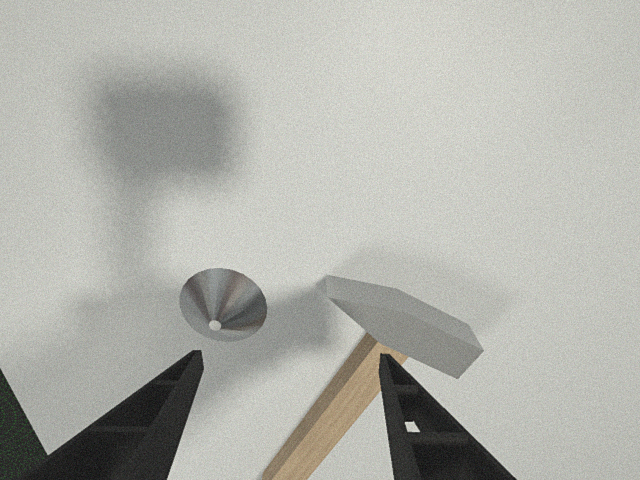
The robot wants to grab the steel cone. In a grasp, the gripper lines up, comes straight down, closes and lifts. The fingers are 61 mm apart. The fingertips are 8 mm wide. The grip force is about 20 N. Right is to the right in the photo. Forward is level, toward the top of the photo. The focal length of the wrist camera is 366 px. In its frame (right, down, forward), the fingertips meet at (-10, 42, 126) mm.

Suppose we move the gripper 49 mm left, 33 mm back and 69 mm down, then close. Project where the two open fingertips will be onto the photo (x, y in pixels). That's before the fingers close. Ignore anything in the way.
(160, 317) and (269, 319)

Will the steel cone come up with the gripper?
No.

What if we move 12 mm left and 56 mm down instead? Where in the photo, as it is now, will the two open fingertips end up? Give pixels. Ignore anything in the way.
(213, 278) and (338, 280)

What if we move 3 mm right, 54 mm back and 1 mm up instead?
(226, 465) and (377, 468)
